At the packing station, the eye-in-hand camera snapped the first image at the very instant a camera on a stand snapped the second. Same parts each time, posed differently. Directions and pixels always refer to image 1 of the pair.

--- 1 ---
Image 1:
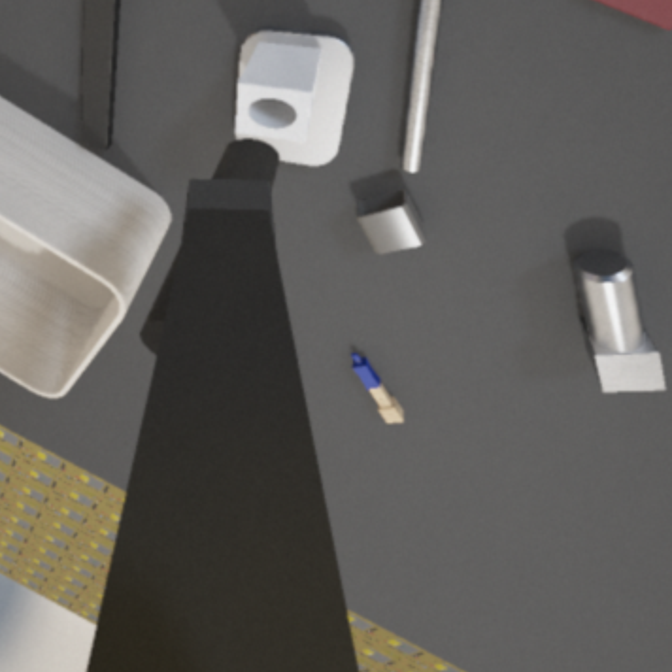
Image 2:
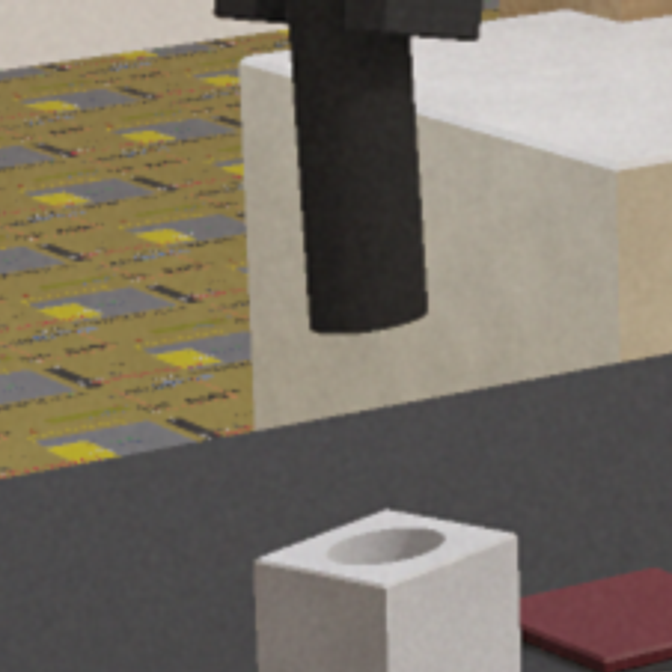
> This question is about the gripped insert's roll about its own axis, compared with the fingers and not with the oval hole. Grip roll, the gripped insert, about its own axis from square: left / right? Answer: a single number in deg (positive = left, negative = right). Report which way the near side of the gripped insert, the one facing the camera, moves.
0
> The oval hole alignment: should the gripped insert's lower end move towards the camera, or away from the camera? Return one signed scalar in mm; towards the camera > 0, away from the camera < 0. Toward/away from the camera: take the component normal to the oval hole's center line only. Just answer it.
0.5
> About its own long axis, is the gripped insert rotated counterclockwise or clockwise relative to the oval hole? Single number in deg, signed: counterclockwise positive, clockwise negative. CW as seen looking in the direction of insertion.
2
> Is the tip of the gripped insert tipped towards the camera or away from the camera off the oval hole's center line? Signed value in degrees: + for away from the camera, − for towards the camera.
2
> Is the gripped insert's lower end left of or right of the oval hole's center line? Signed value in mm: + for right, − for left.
-1.8

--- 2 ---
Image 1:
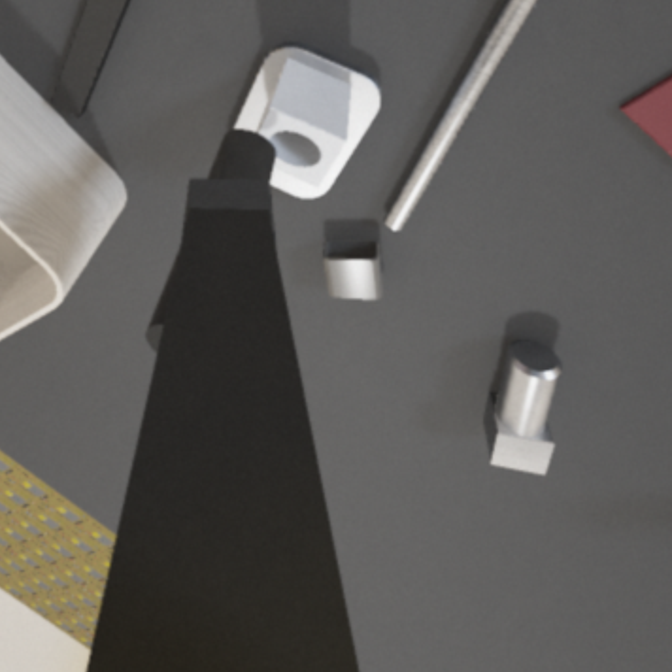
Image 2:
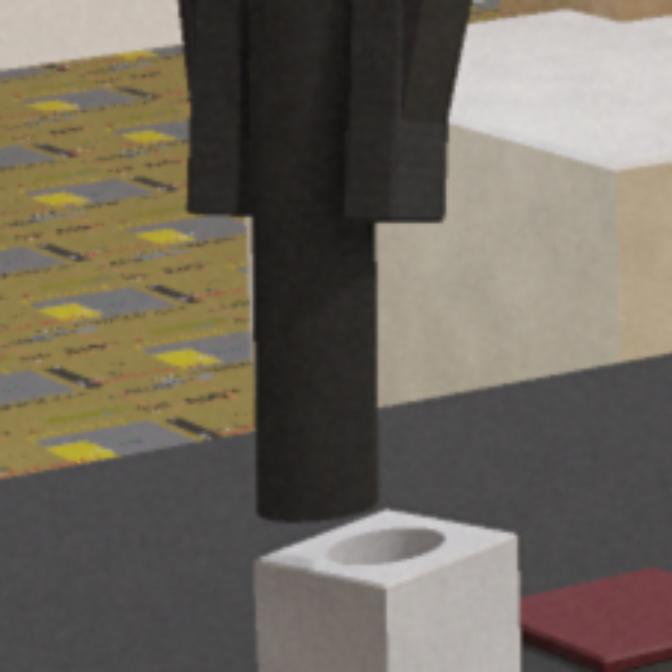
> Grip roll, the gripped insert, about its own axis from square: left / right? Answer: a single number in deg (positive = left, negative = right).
-21
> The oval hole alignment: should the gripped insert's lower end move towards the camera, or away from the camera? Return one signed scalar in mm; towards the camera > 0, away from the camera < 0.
-1.2
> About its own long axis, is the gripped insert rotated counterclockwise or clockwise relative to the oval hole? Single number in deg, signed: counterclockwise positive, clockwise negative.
-1
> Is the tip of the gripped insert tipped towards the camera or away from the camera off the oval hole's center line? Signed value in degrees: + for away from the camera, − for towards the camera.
0
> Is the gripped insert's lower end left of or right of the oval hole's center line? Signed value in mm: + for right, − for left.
-13.8

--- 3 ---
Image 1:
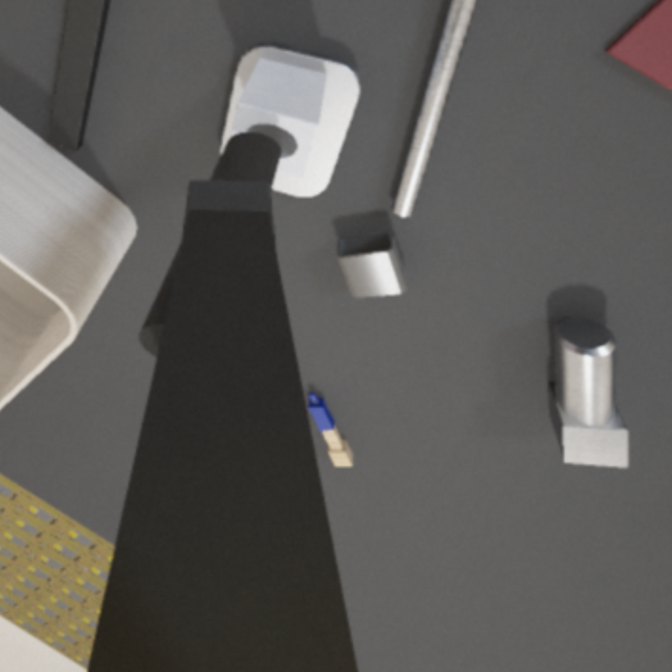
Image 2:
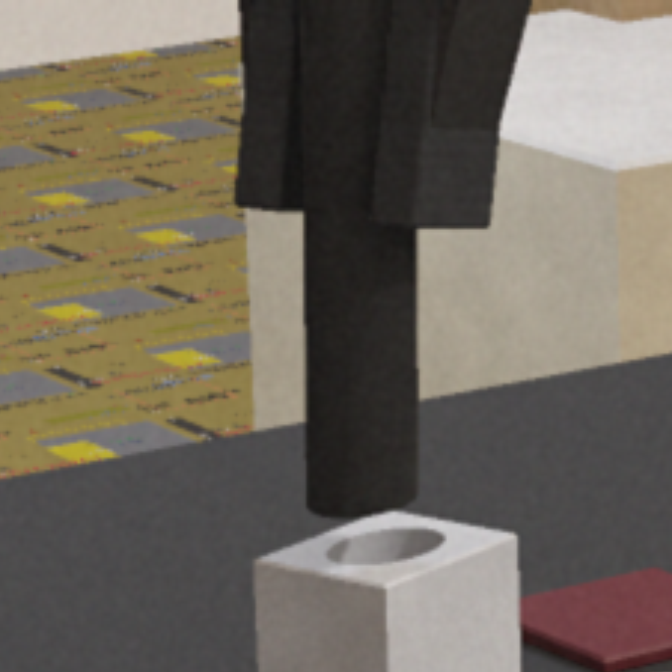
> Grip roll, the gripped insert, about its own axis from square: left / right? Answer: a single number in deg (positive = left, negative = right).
0
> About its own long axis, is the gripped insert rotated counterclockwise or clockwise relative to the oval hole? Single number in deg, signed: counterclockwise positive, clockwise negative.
10
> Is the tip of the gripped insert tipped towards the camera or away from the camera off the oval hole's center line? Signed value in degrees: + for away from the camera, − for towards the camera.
-2
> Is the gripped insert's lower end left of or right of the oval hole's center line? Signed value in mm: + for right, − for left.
-4.3
